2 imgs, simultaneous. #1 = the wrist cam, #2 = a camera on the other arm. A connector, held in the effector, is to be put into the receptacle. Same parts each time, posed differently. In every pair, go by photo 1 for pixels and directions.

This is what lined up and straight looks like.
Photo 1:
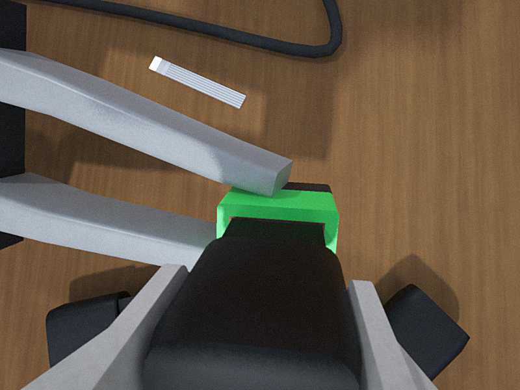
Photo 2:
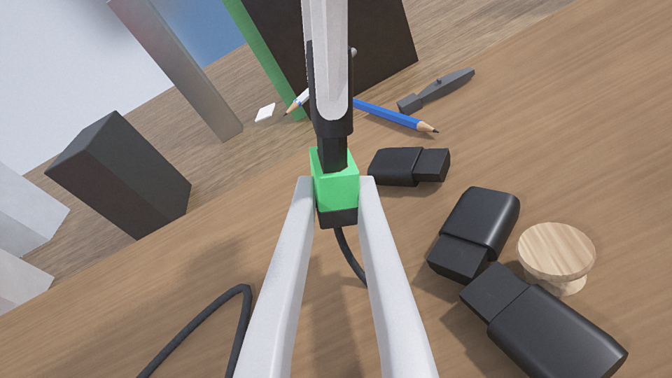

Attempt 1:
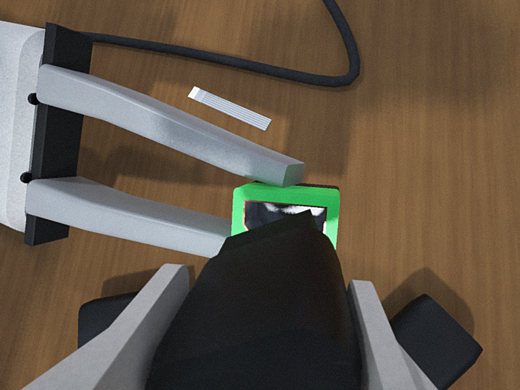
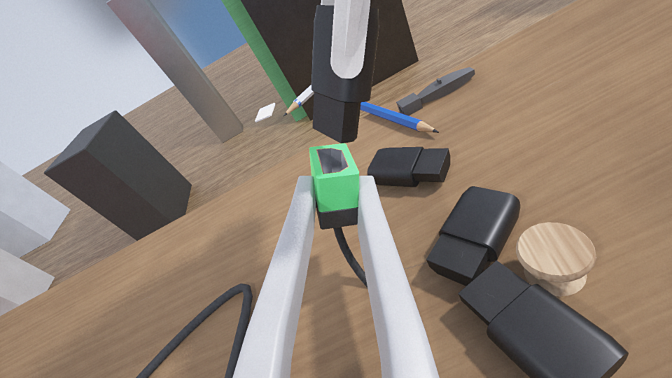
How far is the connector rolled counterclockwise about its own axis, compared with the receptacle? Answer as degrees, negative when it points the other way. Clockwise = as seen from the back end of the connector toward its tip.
24

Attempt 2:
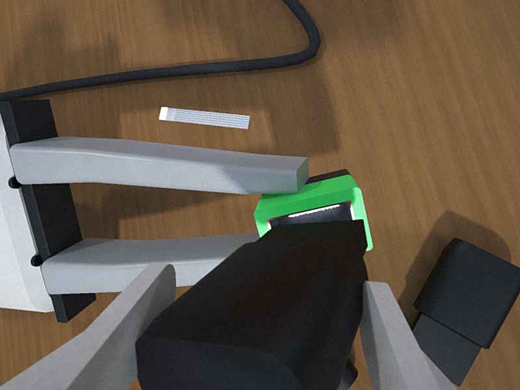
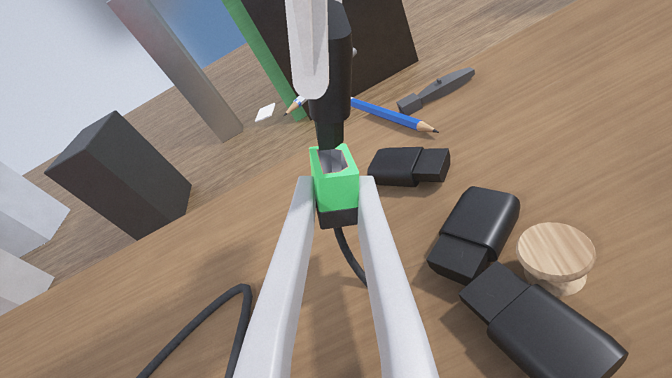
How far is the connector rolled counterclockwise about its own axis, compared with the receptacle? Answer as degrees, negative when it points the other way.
-2
